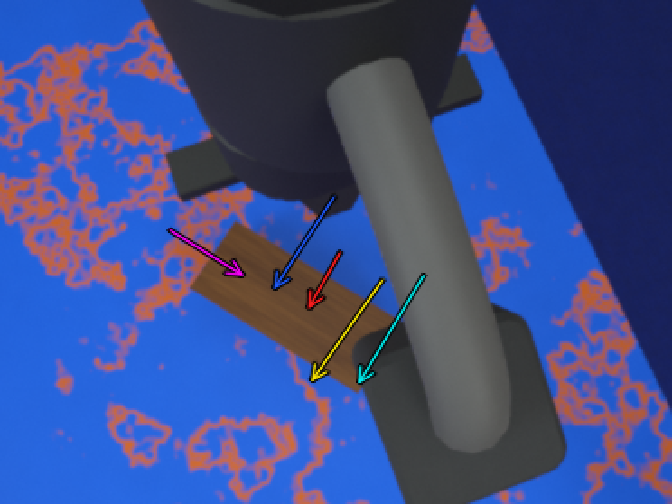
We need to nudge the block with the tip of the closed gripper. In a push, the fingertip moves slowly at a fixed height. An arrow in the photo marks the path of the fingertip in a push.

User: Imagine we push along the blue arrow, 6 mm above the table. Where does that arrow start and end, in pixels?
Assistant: From (333, 197) to (275, 287)

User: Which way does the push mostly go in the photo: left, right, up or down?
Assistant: down

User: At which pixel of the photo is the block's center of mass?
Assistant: (297, 308)

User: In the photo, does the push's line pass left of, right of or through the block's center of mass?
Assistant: Left of it

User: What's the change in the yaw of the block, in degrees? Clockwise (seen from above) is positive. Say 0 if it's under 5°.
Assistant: -25
